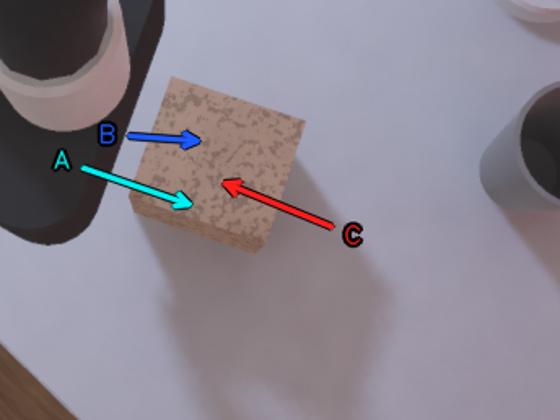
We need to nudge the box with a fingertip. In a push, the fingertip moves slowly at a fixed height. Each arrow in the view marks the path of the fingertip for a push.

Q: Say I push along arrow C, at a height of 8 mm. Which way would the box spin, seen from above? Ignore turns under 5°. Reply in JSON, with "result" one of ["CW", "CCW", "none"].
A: {"result": "none"}
